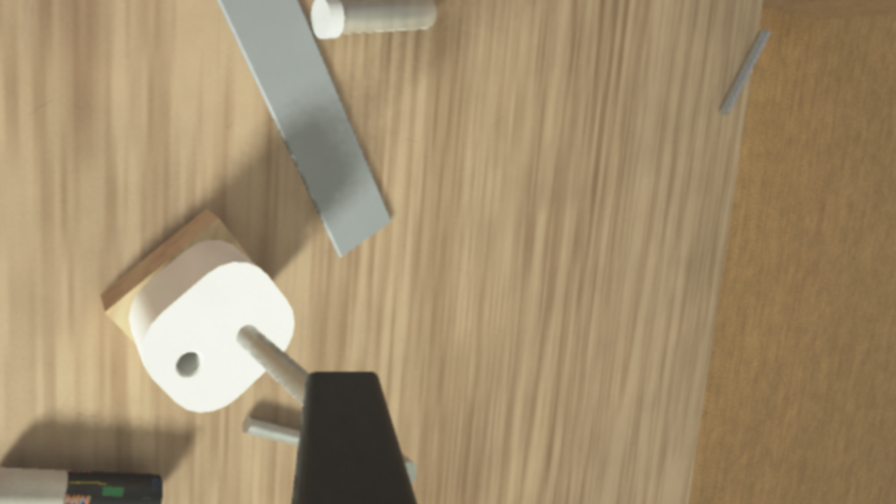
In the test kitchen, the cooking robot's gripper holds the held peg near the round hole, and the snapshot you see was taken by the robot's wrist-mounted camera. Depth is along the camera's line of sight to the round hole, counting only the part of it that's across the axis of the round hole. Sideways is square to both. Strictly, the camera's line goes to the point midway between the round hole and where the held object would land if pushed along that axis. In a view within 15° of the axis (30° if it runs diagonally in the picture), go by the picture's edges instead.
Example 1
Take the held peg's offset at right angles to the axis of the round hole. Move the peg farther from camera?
Yes
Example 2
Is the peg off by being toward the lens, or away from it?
Toward the lens, 5 mm.
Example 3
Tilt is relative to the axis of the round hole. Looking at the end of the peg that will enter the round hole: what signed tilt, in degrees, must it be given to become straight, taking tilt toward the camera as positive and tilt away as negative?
-6°
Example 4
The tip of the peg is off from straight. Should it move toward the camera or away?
away
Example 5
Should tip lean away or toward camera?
away
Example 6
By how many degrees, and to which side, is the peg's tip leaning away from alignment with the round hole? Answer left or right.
6 degrees, left
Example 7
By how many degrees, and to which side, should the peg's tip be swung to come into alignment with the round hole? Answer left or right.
6 degrees, right
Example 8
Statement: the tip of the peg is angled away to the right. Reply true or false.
false
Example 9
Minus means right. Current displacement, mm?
-16 mm
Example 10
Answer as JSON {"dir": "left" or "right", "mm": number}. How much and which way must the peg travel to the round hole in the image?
{"dir": "left", "mm": 16}
